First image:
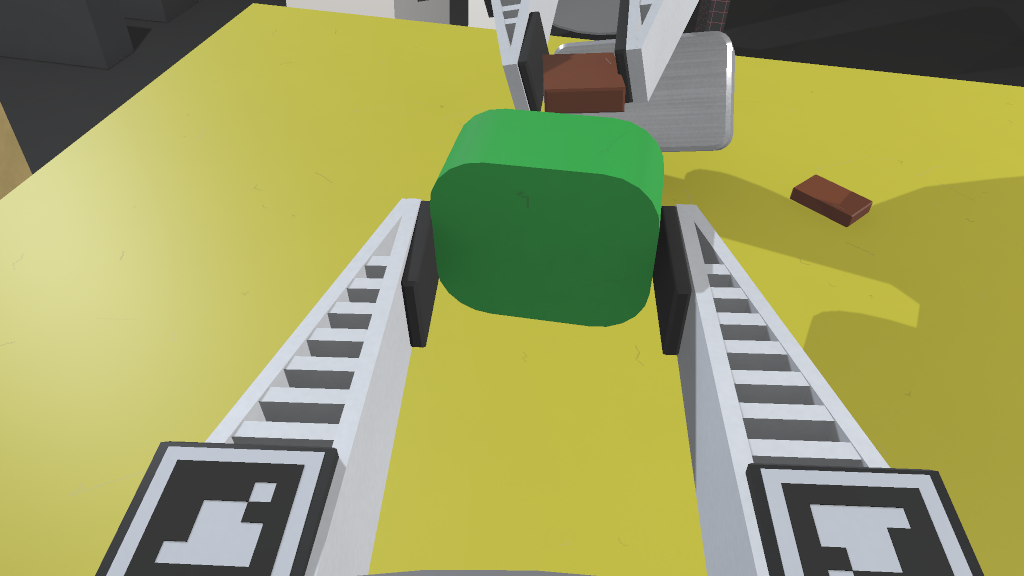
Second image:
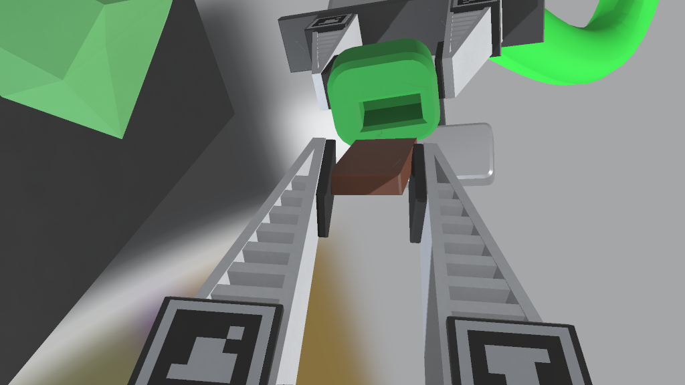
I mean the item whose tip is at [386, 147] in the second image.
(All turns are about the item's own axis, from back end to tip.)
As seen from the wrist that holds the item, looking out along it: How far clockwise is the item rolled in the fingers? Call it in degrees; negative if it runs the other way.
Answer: -9
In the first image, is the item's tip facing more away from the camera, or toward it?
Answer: toward
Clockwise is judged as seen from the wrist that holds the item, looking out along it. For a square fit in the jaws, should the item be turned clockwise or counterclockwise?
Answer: clockwise
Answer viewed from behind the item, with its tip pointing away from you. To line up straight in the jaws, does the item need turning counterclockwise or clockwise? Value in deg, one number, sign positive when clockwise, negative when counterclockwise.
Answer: 9
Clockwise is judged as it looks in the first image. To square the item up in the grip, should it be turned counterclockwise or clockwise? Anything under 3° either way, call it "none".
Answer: counterclockwise
